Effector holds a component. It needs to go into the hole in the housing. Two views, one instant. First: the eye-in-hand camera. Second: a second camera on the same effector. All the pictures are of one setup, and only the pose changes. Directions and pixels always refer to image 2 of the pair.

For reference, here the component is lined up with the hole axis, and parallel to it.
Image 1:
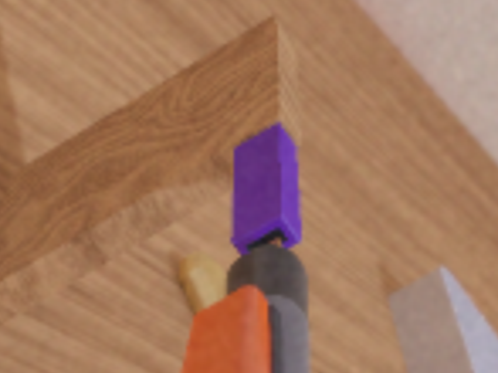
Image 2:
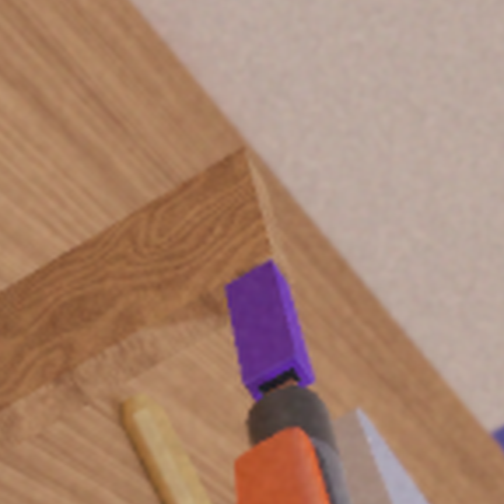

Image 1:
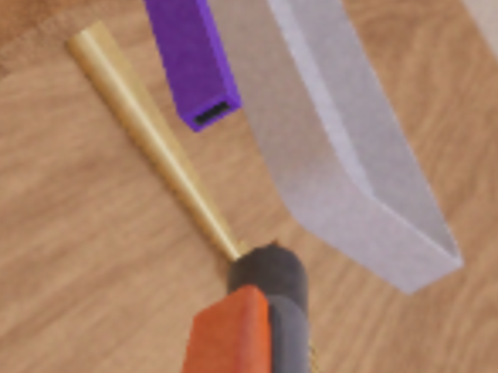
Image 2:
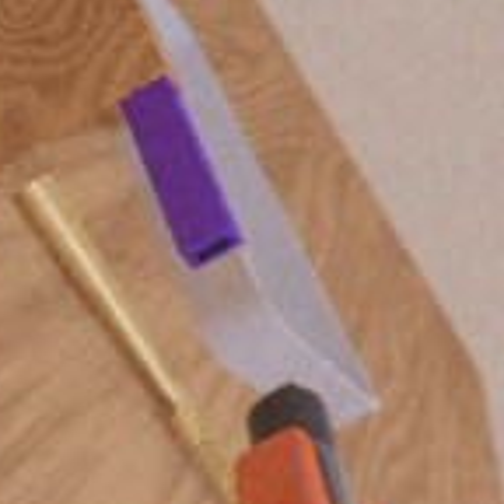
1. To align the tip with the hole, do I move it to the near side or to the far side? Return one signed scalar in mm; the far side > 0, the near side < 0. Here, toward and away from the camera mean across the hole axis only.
-3

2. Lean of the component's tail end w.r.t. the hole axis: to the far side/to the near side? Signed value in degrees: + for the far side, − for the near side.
-32

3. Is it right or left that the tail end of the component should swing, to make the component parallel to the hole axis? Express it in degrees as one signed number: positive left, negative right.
-5

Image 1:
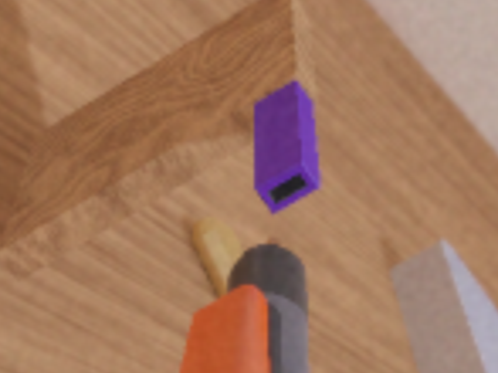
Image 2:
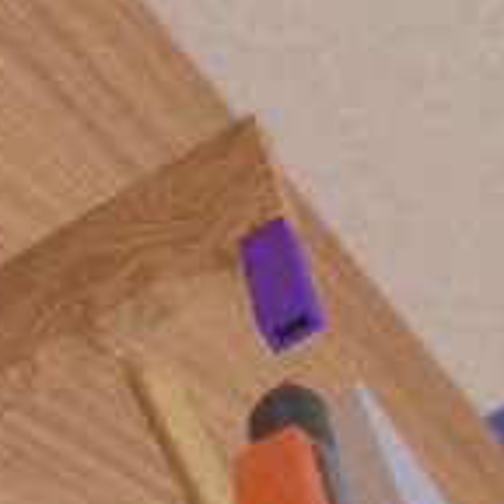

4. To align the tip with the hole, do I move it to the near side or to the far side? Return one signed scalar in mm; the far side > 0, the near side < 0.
-1

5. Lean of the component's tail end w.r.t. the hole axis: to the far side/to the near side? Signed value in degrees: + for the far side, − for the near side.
0

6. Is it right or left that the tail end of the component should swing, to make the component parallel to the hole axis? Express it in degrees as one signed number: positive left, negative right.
0
